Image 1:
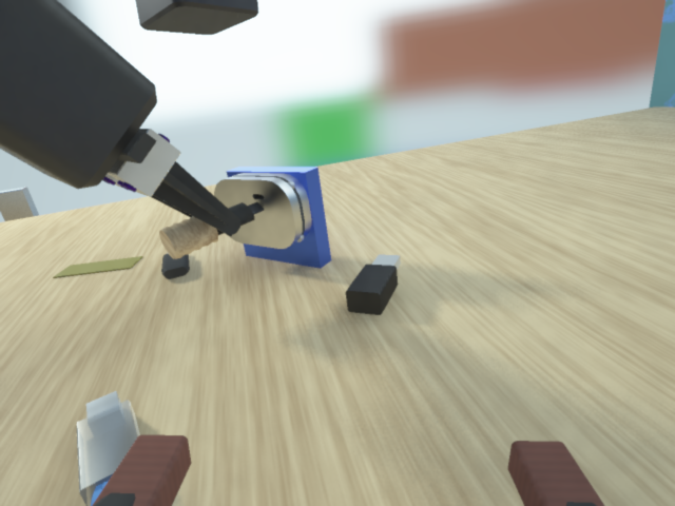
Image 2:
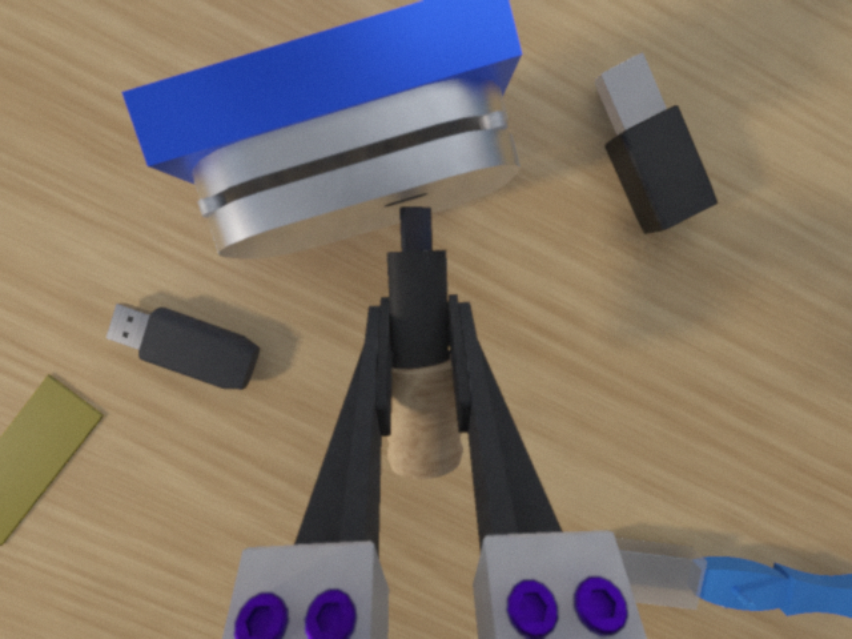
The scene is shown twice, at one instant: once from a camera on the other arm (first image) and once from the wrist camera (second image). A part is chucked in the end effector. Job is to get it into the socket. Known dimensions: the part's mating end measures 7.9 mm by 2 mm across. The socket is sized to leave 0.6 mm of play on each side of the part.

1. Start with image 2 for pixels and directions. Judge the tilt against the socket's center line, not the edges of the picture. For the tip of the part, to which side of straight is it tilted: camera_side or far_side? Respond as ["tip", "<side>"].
["tip", "camera_side"]

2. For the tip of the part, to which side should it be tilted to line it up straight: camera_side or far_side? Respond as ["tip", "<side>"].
["tip", "far_side"]

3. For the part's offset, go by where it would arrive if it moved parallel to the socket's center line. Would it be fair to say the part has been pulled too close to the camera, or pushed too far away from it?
pushed

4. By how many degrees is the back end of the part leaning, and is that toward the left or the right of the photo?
14°, toward the left.

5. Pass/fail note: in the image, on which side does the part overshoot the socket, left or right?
Right
